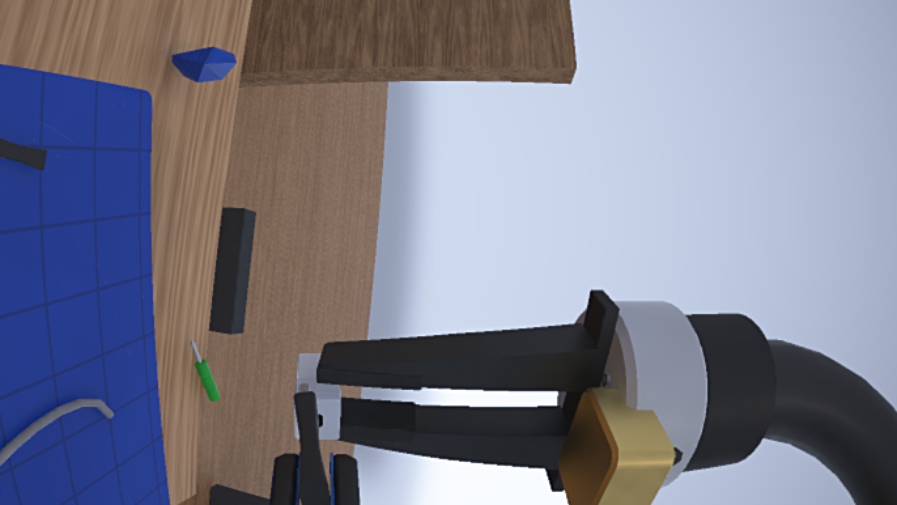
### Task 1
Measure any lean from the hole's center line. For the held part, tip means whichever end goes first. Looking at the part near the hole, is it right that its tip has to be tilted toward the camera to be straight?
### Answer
Yes
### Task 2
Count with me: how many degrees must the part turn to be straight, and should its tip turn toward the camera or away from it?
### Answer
7.0 degrees, toward the camera.
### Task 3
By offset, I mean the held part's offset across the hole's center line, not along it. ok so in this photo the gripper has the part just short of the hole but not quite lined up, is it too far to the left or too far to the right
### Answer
too far to the left
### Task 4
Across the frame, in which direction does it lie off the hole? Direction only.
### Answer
left
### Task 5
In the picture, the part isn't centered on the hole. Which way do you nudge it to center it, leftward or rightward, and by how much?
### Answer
Rightward, 5 mm
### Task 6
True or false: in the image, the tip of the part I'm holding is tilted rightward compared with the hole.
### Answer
False
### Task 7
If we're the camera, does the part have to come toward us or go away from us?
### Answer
away from us
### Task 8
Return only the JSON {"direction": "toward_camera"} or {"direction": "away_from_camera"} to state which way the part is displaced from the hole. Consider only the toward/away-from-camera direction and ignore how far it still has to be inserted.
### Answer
{"direction": "toward_camera"}
